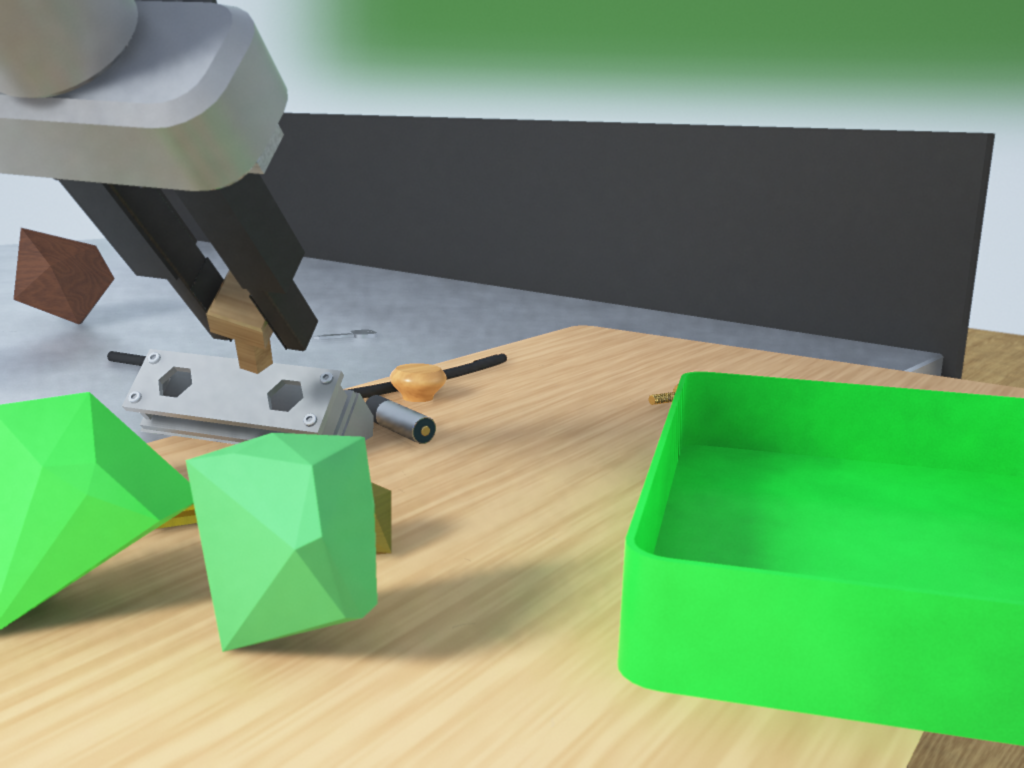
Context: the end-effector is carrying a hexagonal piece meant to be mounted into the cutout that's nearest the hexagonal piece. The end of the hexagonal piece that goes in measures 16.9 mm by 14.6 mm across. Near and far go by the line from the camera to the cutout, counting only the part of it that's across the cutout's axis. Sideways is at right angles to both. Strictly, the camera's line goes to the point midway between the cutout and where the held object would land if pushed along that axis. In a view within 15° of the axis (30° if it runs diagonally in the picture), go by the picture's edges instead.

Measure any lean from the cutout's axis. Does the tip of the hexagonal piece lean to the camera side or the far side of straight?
It leans to the far side, by 16°.
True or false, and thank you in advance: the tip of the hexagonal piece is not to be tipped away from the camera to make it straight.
True
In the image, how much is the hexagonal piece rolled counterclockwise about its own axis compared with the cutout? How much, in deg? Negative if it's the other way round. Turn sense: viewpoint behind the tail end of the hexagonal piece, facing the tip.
-2
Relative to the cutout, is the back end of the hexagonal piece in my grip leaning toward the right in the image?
Yes
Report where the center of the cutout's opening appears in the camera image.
(285, 395)
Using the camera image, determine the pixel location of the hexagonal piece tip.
(255, 358)
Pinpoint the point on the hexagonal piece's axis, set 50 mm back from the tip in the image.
(246, 300)
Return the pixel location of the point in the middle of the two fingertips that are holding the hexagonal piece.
(265, 330)
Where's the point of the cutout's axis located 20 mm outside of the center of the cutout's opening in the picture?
(268, 372)
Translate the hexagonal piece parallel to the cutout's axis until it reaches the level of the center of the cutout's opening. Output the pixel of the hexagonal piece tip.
(283, 397)
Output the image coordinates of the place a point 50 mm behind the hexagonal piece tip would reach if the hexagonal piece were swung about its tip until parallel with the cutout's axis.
(206, 291)
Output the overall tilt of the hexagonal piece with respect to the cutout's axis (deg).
20°
